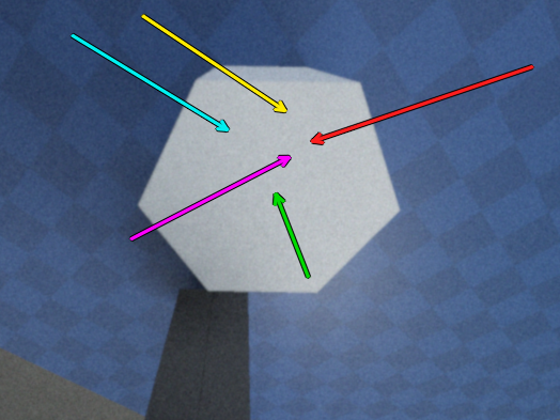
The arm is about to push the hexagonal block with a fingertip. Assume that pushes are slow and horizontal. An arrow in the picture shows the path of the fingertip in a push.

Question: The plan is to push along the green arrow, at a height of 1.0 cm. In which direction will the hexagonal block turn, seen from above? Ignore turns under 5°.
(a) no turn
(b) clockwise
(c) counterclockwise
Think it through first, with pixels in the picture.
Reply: The push goes from (308, 276) to (276, 194).
In the picture, it goes mostly up.
The center of mass is at (262, 167). Projected to the push's height, it's at (260, 153).
The push's line passes through the center of mass.
Pushing up, through the center of mass, slides it with almost no turn.
Answer: a
